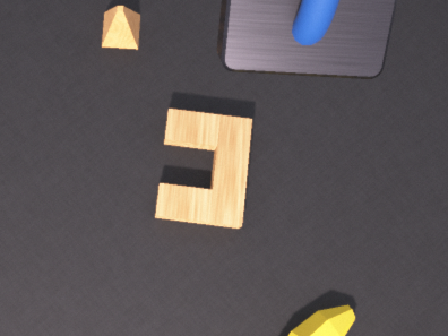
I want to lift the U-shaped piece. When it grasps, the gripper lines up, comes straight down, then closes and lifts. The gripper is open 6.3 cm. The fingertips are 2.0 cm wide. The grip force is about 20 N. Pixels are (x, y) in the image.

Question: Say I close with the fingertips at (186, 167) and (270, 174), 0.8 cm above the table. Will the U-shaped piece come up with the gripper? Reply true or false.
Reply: true
